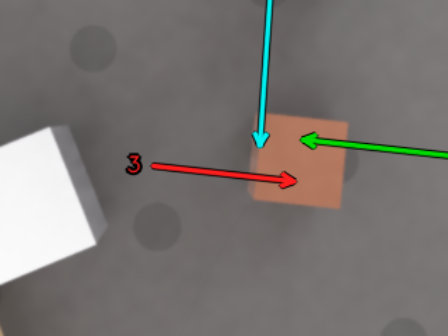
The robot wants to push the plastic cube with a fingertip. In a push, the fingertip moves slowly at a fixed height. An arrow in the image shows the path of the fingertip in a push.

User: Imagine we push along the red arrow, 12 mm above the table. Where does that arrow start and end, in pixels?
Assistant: From (153, 165) to (293, 181)

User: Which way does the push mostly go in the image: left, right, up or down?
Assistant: right

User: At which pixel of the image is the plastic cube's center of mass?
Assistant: (295, 158)

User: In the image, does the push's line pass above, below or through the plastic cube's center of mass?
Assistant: Below it

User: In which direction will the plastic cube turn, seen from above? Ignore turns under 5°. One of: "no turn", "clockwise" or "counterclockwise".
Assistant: counterclockwise
